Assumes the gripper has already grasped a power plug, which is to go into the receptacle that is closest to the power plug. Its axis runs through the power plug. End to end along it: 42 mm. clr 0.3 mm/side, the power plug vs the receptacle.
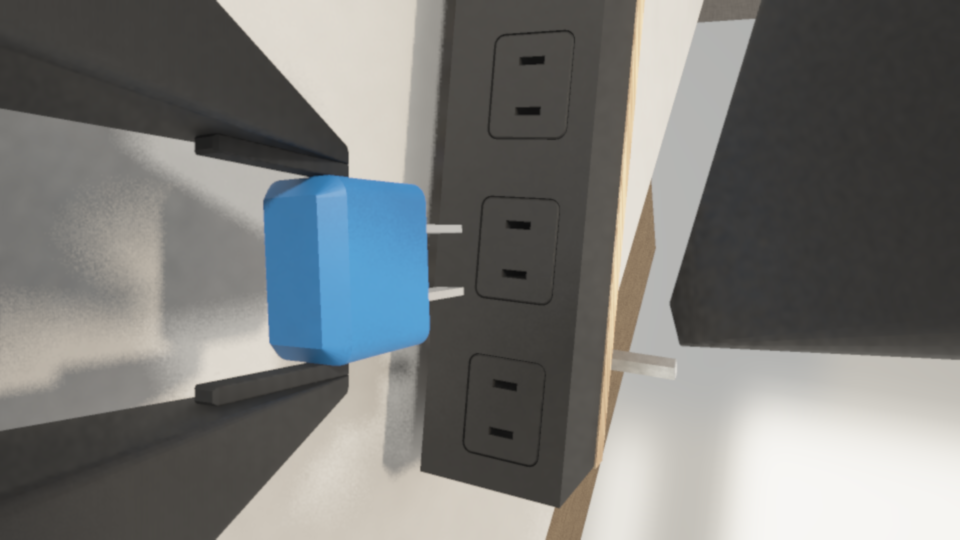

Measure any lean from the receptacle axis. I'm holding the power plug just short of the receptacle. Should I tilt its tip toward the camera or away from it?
Away from the camera.
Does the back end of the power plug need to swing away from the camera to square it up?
No
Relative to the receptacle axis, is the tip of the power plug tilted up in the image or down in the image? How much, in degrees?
3° up
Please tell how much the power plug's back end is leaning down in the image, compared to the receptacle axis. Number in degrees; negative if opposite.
3
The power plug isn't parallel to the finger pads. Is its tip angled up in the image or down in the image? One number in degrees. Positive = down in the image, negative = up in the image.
-3
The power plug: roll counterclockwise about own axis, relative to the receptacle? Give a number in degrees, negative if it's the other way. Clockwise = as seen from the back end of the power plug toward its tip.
5
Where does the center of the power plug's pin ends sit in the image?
(450, 260)
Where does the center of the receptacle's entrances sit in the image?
(516, 249)
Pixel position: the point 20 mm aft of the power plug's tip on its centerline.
(389, 264)
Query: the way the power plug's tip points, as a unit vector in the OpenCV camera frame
[0.50, -0.06, 0.86]
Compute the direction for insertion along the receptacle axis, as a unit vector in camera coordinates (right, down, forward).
[0.41, -0.01, 0.91]
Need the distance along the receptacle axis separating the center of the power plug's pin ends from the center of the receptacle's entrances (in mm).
35
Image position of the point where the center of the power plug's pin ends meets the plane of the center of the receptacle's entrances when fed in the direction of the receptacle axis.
(513, 260)
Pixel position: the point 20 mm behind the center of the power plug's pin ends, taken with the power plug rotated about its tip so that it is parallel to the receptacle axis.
(398, 259)
